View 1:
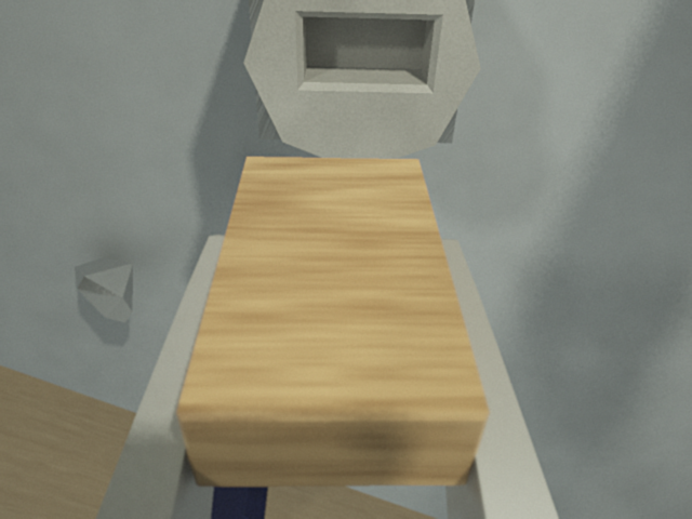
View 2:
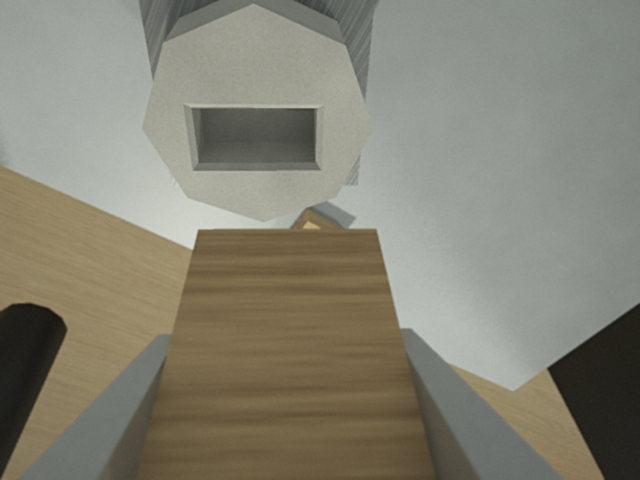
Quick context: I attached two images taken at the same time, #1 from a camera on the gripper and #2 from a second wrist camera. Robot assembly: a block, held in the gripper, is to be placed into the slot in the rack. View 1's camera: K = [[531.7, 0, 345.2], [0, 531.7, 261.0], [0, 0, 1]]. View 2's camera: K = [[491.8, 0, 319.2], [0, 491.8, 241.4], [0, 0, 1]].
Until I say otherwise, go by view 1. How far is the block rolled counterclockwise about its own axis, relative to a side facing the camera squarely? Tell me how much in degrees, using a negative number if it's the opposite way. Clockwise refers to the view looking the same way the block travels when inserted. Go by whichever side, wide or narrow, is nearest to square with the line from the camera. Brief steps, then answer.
Across its tip, its midline runs from [253, 187] to [411, 189]
Square to the camera, that would run from [253, 188] to [411, 188]
So it's rolled about 1° clockwise
=> -1
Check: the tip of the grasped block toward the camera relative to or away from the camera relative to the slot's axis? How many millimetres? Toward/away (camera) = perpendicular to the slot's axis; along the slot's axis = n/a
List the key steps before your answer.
View 1: tip at [332, 188], slot at [367, 54]
View 2: tip at [288, 255], slot at [256, 138]
Let g be the gap along the axis, d the offset away from view 1's camera, and s the offset to the right in view 1
s ≈ -10.5 mm
In view 1 it looks 25.4 mm out along the axis: 0.29 g + 0.95 d + 0.1 s = 25.4
In view 2 it looks 22.9 mm out along the axis: 0.44 g - 0.88 d + 0.19 s = 22.9
Solving: g = 69.7 mm, d = 6.6 mm
=> 6.6 mm away
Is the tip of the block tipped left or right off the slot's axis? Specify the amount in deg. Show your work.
Tip at [332, 188]
50 mm back along its center line: [333, 368]
If it were straight, that would be at [328, 367]
The difference has a component of 4.5 px right
At about 7.12 px/mm, that's 4.5 / 7.12 = 0.6 mm
Its back end leans asin(0.6 / 50) = 1° that way, so its tip points left
=> 1° left
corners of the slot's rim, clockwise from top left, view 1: [302, 18], [435, 21], [427, 87], [303, 84]
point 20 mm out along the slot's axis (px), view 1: [370, 75]
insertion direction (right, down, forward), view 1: [-0.01, -0.61, 0.79]
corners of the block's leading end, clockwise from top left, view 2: [202, 229], [372, 229], [366, 279], [209, 281]
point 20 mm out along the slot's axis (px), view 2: [253, 169]
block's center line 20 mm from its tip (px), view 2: [288, 328]
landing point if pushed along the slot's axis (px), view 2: [286, 116]
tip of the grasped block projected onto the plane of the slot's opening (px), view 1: [335, 78]
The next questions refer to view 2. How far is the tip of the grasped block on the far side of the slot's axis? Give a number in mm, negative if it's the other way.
-8.3
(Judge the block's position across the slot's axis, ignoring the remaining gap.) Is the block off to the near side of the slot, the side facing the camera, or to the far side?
near
